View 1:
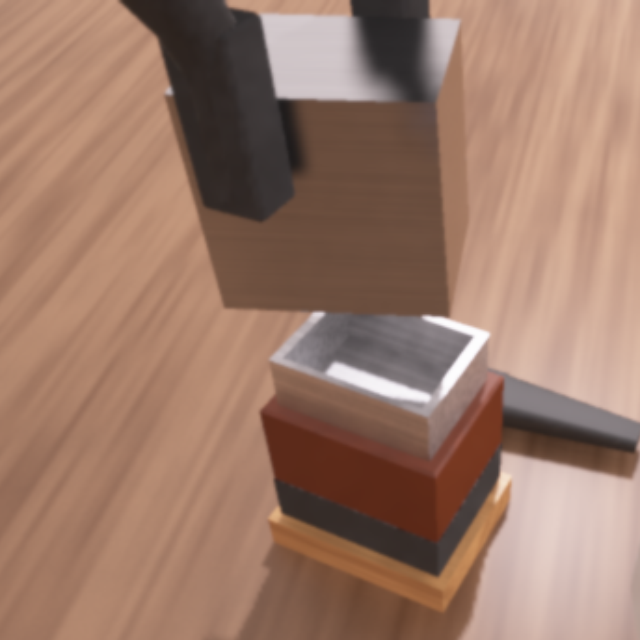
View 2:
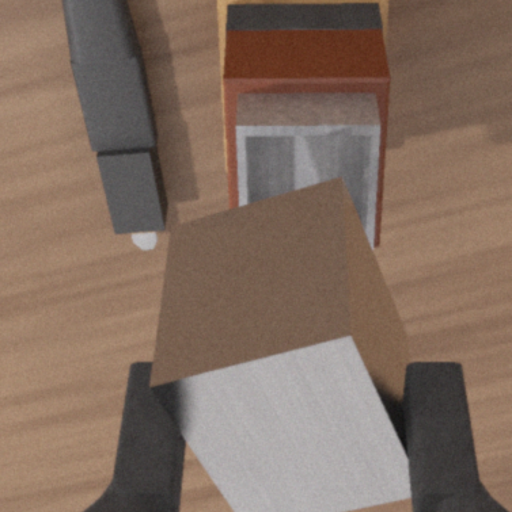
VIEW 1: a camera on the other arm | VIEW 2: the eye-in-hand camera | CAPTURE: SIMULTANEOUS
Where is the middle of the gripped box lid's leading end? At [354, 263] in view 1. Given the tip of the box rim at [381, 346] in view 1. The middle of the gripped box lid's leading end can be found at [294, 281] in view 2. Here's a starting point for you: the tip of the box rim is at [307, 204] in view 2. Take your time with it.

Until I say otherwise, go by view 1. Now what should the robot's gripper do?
Swing the gripped box lid's rear end 2° to the right and 3° toward the viewer, pivoting on its leading end. Twist it 20° clockwise, as seen from its rear end. Shift the gripped box lid 3.3 mm to the right and 5.0 mm toward the viewer. Then slide it straight on.

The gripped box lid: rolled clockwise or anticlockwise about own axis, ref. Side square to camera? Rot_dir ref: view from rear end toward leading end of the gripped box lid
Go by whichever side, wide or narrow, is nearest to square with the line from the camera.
clockwise

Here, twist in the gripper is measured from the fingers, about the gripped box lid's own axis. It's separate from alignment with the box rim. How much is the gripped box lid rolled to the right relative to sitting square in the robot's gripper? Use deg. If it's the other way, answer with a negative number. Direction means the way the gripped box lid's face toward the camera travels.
20
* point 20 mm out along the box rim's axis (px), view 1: [373, 250]
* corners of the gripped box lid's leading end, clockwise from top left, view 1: [271, 214], [469, 222], [450, 319], [224, 310]
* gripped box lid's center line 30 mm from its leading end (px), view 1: [327, 83]
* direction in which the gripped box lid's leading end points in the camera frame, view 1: [0.00, 0.70, 0.71]
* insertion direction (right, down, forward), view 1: [-0.05, 0.67, 0.74]
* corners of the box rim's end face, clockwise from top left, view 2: [235, 126], [380, 125], [371, 274], [242, 275]
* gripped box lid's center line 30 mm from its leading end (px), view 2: [294, 421]
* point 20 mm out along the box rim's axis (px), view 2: [310, 277]
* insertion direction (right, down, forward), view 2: [-0.02, -0.66, 0.75]
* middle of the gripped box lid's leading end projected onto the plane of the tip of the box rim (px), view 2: [293, 231]
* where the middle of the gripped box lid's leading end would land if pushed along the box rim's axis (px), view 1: [360, 329]
